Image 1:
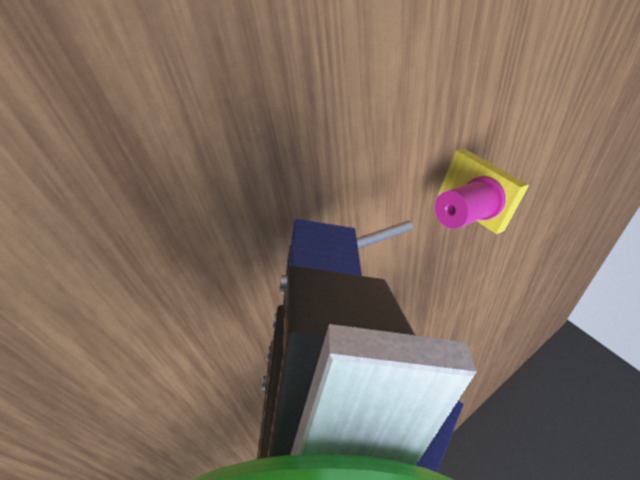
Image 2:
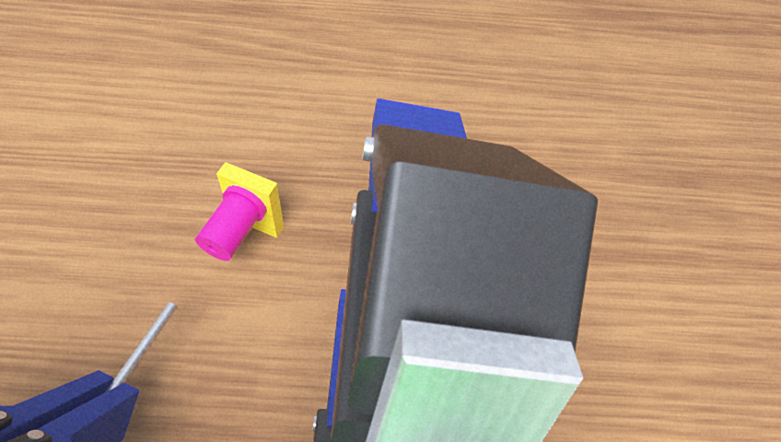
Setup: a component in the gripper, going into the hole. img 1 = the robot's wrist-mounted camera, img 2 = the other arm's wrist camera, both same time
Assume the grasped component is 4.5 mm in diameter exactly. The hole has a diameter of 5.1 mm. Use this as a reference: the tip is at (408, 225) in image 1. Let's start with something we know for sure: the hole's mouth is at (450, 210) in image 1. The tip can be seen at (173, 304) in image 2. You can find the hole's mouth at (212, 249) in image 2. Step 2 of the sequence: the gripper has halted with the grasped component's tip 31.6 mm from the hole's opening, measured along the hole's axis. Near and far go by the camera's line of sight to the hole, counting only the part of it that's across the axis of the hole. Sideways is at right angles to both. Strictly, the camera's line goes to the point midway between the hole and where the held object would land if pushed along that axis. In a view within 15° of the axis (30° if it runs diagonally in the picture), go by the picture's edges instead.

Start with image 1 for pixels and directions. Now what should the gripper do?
It's lined up and straight, so slide it straight in.

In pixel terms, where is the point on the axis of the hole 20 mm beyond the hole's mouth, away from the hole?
(424, 219)

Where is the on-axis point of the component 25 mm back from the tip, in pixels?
(368, 239)

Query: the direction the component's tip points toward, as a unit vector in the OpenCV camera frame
[0.77, -0.25, 0.58]

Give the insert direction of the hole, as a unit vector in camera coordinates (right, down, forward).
[0.77, -0.26, 0.58]

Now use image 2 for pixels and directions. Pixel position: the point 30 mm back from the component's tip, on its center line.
(130, 365)

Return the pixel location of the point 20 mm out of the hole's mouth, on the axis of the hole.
(188, 283)

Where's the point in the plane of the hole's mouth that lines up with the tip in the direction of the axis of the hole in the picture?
(212, 248)

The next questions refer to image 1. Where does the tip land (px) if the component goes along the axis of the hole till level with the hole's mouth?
(451, 210)
